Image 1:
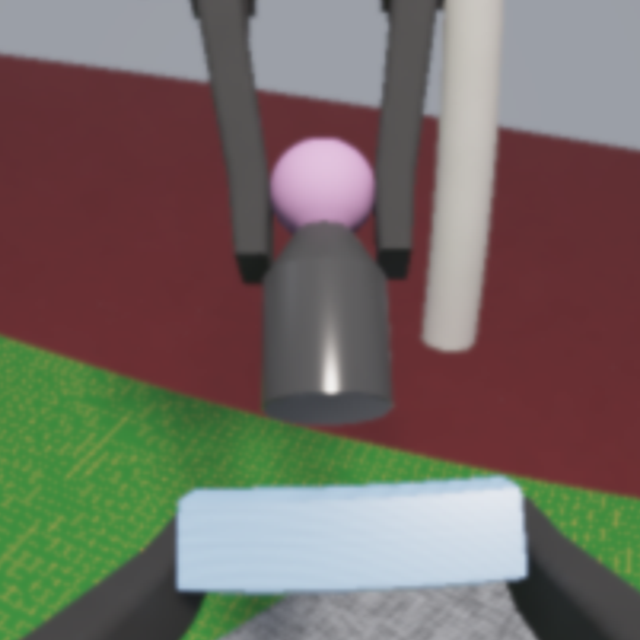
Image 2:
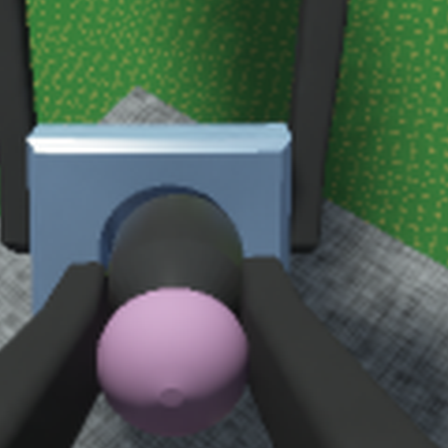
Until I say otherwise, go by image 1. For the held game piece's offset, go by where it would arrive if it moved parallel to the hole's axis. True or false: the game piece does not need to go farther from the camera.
False
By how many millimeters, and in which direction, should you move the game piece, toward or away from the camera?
5 mm away from the camera
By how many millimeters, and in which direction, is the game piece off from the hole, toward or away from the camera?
5 mm toward the camera
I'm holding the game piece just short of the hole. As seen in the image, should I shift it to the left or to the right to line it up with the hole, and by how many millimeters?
To the right, 2 mm
